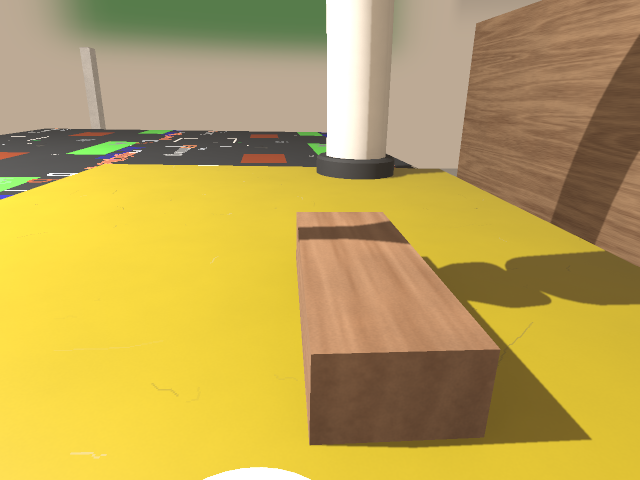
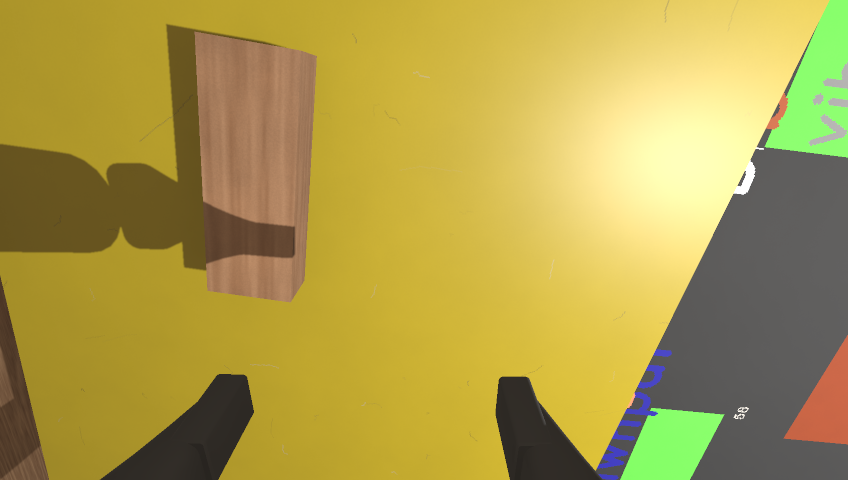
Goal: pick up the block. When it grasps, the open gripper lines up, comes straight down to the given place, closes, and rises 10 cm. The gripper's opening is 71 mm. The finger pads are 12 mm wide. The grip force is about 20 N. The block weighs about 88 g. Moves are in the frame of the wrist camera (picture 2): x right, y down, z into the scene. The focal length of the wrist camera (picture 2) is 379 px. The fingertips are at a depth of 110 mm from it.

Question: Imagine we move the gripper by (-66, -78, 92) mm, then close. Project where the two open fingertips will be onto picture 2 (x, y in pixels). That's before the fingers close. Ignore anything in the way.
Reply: (206, 177) and (340, 178)

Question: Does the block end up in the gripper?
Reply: Yes

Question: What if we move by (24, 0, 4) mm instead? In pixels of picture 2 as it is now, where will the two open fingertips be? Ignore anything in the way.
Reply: (336, 388) and (572, 390)

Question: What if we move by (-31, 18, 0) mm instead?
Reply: (145, 457) and (391, 459)

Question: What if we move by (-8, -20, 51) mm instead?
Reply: (286, 298) and (453, 299)
